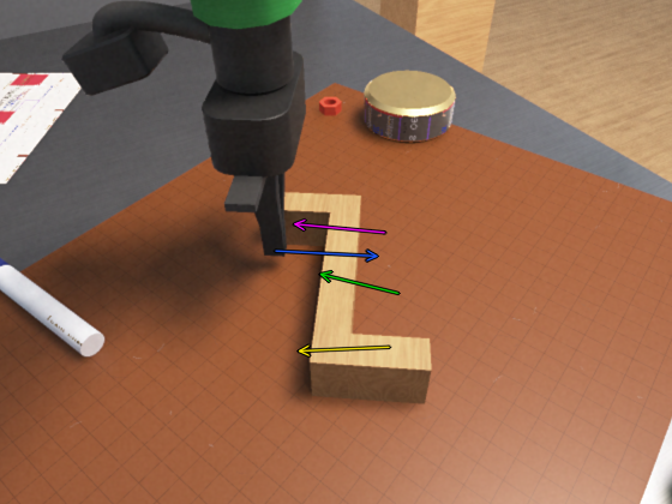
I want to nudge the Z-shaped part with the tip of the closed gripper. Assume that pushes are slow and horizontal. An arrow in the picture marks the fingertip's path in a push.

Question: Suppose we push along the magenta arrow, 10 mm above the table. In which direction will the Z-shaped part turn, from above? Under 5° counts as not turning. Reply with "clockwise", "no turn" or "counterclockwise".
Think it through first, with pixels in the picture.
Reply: The push goes from (384, 232) to (295, 224).
In the picture, it goes mostly left.
The center of mass is at (339, 284). Projected to the push's height, it's at (339, 290).
The push's line passes above the center of mass.
Pushing left, above the center of mass, turns it counterclockwise.
Answer: counterclockwise
